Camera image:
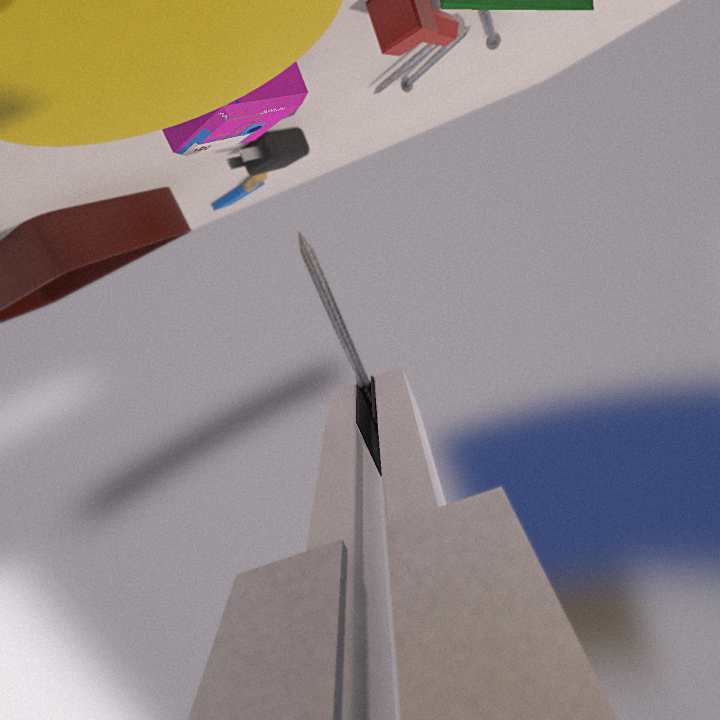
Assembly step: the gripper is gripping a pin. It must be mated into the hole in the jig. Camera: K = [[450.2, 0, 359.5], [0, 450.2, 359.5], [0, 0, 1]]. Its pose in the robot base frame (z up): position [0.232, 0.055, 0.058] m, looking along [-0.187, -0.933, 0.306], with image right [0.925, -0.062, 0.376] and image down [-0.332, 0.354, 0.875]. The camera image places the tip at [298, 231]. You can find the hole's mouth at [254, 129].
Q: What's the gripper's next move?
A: It's lined up and straight, so push it straight in.

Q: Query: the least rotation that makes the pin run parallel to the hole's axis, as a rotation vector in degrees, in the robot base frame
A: [0, 0, 0]

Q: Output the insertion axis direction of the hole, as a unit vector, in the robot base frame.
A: [0.00, 0.00, -1.00]

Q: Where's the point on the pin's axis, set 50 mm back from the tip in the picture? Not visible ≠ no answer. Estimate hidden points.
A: [365, 385]

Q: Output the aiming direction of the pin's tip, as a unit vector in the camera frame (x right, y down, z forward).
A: [-0.37, -0.88, -0.30]

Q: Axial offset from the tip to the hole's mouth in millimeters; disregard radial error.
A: 27.4 mm

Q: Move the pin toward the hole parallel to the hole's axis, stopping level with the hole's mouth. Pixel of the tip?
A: [254, 129]
